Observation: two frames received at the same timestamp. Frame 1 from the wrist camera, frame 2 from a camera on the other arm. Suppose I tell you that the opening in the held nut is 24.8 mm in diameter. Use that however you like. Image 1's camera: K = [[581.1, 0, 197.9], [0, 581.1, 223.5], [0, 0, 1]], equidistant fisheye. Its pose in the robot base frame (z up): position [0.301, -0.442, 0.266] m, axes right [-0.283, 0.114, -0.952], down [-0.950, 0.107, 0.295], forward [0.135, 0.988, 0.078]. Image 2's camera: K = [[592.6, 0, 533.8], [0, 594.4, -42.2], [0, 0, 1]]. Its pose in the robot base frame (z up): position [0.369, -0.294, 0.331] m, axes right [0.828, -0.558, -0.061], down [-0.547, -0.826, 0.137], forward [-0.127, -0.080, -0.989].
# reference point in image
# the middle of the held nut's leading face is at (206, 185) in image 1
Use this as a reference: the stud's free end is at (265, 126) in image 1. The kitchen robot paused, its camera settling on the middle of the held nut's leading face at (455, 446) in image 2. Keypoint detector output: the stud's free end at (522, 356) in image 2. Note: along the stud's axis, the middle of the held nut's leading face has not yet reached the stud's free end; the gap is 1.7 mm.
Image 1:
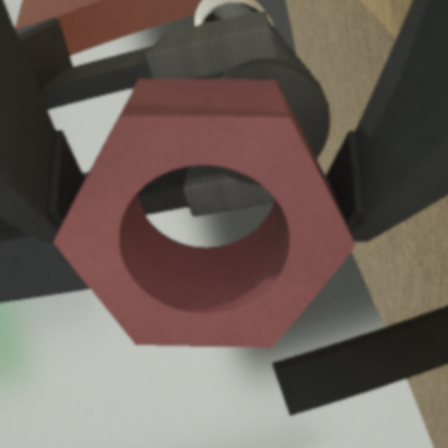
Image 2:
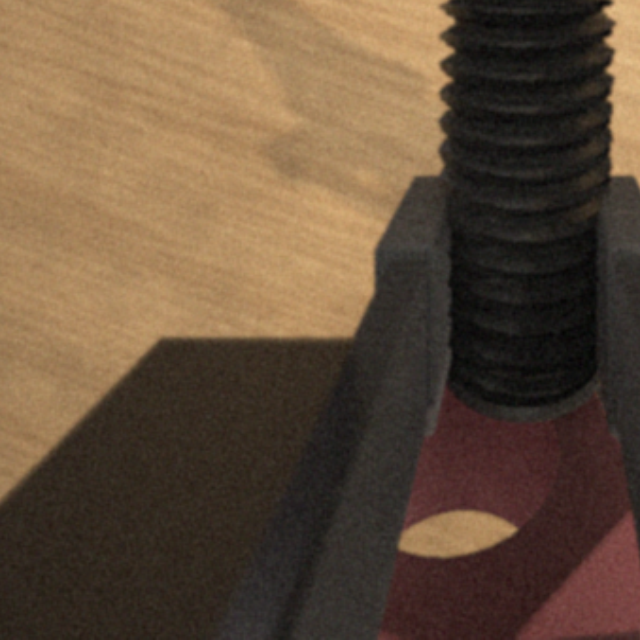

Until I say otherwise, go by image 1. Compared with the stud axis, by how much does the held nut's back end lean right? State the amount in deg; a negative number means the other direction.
-2
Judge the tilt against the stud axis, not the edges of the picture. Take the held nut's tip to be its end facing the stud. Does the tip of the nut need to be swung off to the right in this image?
No.
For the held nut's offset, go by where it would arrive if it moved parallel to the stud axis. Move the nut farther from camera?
No
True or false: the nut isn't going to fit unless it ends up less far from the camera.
True
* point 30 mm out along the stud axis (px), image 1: (291, 203)
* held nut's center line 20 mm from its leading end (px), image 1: (204, 243)
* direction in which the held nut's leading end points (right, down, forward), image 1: [0.03, -0.47, 0.88]
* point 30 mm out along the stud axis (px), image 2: (519, 557)
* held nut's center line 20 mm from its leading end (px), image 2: (454, 608)
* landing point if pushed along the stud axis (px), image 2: (455, 432)
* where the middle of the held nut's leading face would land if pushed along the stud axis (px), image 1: (206, 181)
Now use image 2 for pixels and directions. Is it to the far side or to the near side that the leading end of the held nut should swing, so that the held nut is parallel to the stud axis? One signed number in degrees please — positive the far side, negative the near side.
-2
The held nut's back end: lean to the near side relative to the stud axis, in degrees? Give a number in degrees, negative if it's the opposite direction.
2
